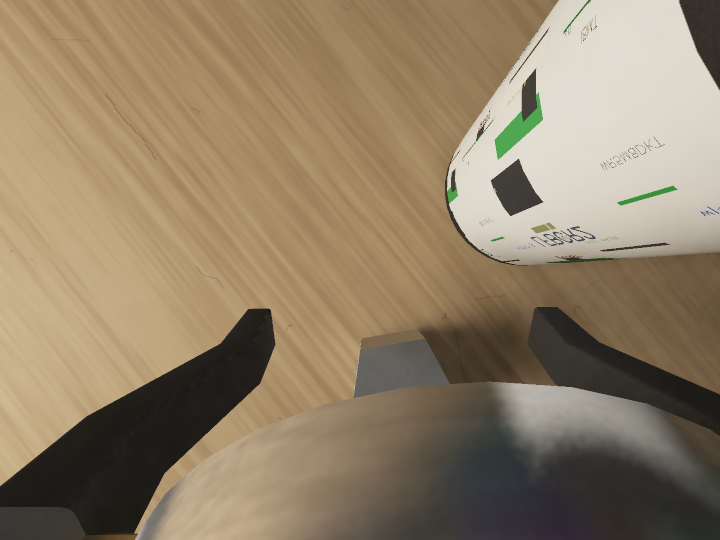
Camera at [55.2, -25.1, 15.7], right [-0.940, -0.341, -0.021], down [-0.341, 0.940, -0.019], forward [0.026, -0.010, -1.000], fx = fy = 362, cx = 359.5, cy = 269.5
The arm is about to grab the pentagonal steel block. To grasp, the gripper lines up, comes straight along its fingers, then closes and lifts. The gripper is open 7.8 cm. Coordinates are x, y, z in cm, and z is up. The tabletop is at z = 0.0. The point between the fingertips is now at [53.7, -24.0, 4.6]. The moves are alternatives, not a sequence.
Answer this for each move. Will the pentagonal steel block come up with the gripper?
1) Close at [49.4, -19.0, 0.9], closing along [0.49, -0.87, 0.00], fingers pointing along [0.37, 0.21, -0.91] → No
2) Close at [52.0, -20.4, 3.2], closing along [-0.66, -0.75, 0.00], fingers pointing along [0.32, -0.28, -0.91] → No
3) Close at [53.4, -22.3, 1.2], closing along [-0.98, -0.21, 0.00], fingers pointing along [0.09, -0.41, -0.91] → Yes
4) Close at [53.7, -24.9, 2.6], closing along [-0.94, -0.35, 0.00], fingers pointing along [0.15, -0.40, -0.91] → No
